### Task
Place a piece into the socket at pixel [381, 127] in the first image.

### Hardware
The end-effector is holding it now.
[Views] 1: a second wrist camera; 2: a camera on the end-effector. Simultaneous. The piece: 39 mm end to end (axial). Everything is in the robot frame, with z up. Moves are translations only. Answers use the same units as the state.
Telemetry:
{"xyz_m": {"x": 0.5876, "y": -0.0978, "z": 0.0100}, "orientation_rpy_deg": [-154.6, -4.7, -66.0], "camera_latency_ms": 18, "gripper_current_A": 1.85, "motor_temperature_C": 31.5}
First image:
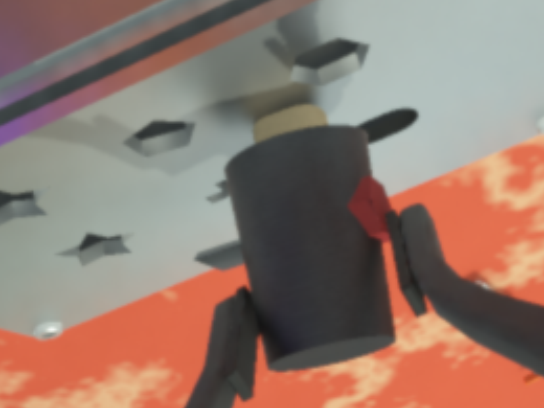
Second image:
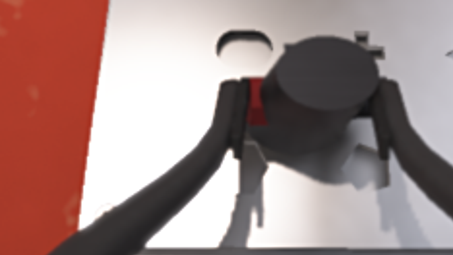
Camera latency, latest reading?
18 ms
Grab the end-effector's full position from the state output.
{"x": 0.5876, "y": -0.0978, "z": 0.0100}
